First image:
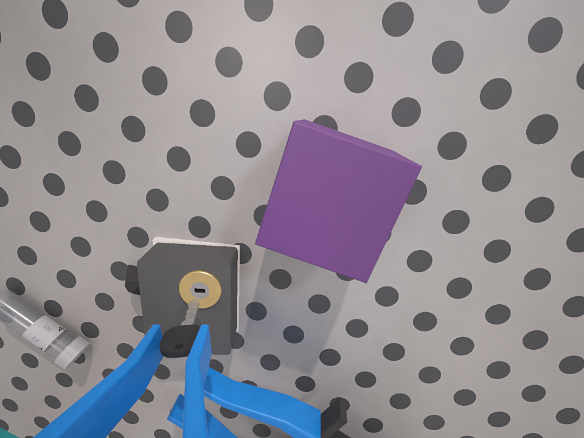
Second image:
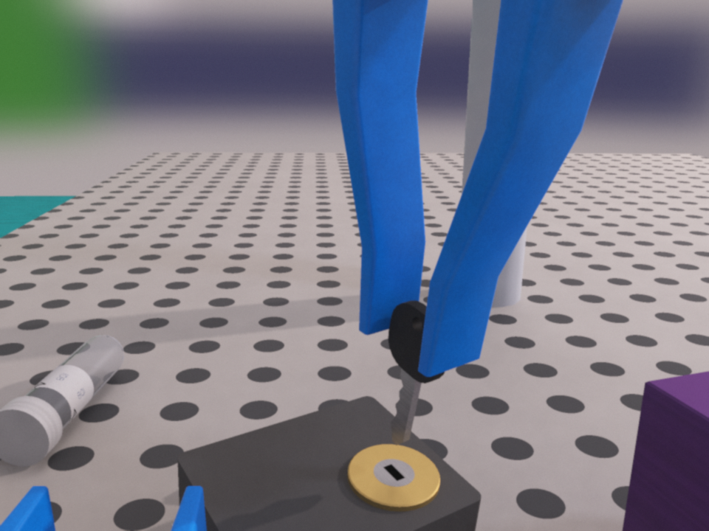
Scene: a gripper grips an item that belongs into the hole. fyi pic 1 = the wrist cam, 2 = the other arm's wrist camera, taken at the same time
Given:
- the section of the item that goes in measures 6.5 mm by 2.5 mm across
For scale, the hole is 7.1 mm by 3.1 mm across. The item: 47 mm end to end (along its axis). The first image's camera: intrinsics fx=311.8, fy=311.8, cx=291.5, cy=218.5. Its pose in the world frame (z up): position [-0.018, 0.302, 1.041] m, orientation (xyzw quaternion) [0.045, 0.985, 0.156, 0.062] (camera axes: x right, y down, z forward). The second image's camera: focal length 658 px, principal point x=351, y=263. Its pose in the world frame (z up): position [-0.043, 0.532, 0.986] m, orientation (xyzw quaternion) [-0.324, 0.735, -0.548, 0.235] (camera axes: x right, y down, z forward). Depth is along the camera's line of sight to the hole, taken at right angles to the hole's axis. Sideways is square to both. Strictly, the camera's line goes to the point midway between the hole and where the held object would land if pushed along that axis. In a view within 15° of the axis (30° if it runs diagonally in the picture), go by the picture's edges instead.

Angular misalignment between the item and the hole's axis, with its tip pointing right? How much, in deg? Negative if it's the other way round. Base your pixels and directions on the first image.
-6

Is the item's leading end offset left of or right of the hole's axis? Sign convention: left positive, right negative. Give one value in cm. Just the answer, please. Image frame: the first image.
0.00

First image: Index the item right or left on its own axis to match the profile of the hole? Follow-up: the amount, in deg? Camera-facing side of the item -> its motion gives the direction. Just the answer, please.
Right, 4°

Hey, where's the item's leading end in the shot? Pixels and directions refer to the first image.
x=194, y=300

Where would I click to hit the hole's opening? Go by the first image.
x=199, y=290

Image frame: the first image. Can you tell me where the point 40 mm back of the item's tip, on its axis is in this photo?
x=180, y=345

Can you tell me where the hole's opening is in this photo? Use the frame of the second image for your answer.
x=394, y=472

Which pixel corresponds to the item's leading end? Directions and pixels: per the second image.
x=397, y=442

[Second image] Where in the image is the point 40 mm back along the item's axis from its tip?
x=420, y=330

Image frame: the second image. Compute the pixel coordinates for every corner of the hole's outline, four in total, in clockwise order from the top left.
x=383, y=467, x=391, y=464, x=405, y=477, x=396, y=481

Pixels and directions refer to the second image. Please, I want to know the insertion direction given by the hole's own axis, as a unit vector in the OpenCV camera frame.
[-0.07, 0.92, 0.37]

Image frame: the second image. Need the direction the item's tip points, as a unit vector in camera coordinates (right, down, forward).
[-0.12, 0.88, 0.46]

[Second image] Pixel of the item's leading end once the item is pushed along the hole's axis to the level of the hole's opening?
x=393, y=472

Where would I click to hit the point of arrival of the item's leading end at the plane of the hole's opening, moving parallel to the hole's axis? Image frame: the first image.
x=199, y=290
